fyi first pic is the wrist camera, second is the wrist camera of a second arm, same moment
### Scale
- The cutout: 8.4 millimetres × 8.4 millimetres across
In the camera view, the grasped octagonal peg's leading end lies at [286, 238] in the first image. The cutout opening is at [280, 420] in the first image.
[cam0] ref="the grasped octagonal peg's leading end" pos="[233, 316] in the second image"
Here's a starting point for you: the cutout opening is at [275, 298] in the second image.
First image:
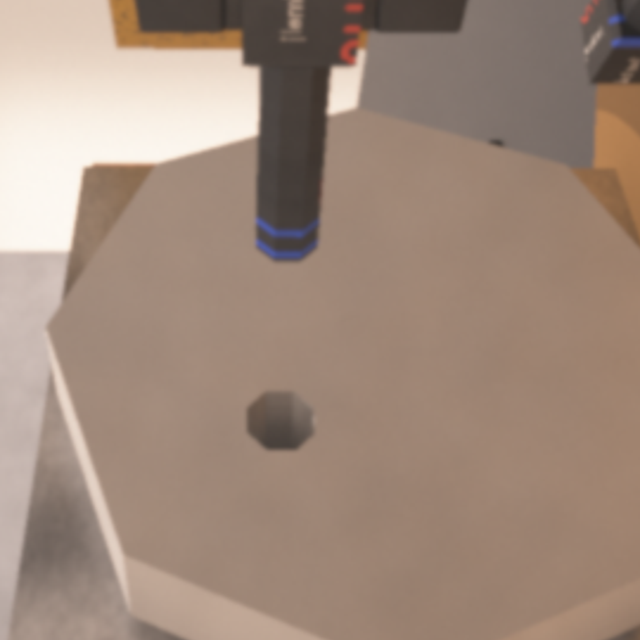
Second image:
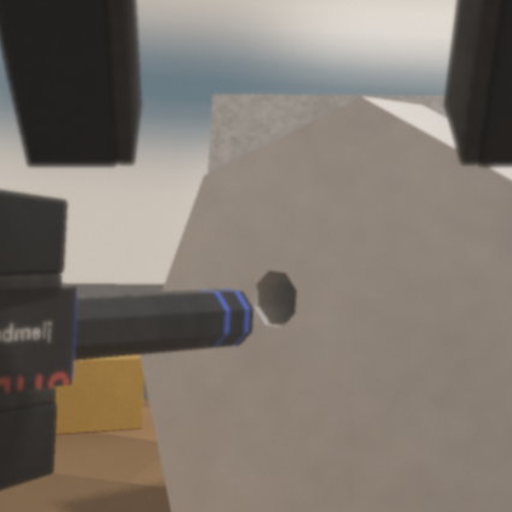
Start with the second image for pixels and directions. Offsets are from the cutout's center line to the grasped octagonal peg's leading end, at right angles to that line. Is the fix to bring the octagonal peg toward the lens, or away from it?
Away from the lens, 11 mm.
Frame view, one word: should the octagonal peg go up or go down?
up
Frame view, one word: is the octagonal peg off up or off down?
down
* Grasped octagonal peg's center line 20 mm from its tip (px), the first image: [292, 113]
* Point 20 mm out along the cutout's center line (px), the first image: [285, 318]
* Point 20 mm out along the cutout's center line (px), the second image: [180, 303]
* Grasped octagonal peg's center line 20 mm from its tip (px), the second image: [118, 324]
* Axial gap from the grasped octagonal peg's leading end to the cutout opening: 21 mm
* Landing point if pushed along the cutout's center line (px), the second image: [332, 310]
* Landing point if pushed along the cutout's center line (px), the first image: [281, 344]
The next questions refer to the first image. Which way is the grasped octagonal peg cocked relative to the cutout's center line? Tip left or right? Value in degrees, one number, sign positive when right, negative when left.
0
